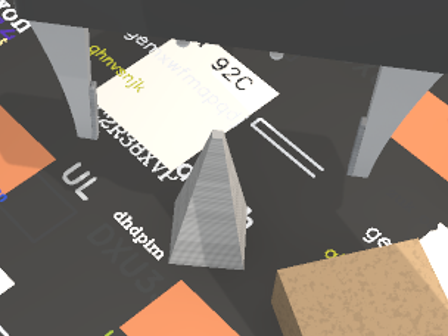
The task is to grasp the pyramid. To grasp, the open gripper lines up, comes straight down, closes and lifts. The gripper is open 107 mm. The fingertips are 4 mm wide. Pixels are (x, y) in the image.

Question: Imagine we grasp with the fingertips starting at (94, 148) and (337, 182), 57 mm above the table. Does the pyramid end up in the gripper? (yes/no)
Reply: yes
